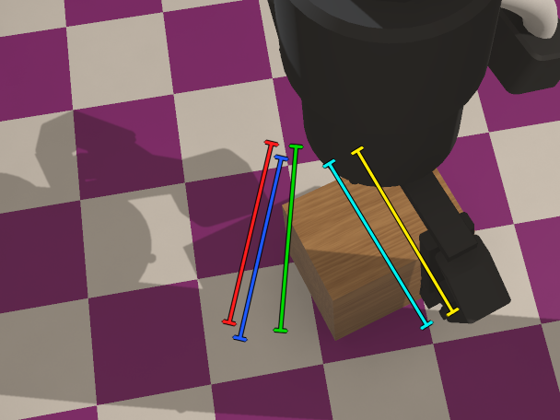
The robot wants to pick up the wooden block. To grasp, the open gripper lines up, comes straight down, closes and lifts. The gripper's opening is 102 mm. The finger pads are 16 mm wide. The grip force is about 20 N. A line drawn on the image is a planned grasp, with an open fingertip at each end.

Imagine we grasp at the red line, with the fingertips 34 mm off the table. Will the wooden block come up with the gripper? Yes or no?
No
